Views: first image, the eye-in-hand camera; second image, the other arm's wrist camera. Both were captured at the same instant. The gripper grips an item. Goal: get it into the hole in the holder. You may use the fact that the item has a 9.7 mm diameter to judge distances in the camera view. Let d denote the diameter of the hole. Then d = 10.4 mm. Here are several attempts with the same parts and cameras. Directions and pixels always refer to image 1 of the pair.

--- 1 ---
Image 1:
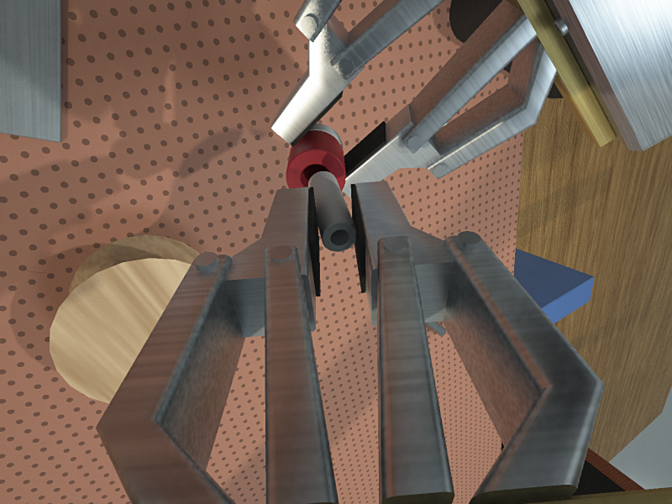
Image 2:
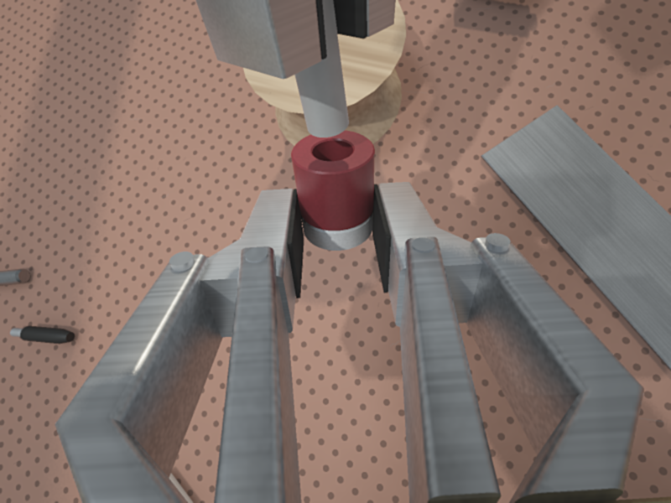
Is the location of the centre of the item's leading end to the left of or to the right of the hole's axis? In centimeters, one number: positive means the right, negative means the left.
0.2
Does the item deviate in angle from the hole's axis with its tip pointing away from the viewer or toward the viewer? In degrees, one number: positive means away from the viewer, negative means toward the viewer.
1
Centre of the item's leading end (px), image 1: [322, 184]

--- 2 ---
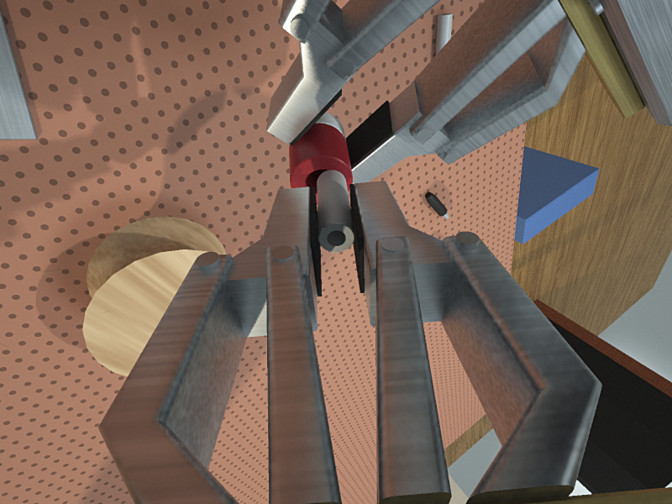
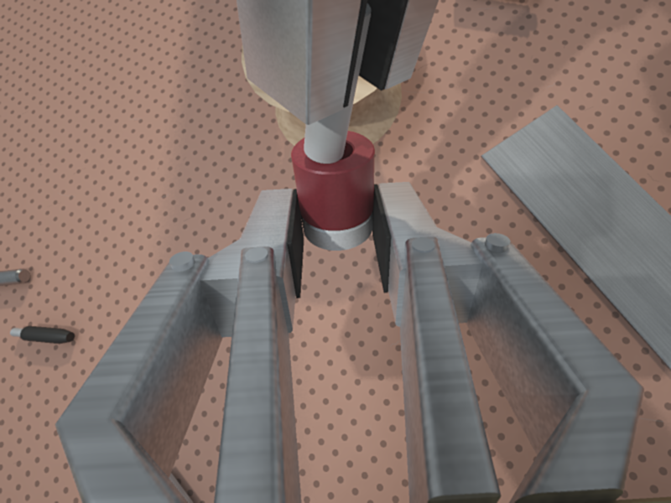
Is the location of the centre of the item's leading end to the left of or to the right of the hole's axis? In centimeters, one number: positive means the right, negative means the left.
0.3
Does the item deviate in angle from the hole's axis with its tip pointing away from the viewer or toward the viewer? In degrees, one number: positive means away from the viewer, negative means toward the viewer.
14
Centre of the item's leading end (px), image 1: [331, 183]
